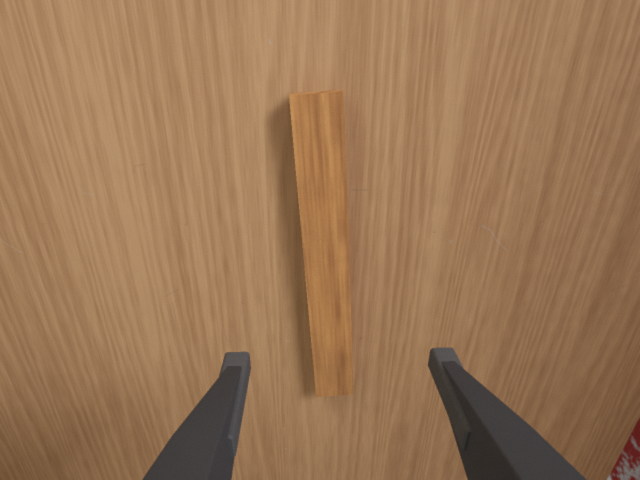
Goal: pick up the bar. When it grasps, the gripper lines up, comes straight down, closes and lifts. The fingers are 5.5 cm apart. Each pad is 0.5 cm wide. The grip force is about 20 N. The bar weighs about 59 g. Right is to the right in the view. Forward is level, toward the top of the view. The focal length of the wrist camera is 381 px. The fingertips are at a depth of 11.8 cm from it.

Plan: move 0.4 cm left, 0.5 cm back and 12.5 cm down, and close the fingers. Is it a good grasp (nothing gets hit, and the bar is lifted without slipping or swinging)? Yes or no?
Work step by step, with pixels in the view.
Open fingertips: (271, 220) and (361, 219)
Their height above the table: 1.9 cm
Way in: clear.
Between the pads: nothing. They close 0.4 cm short of it.
Answer: No
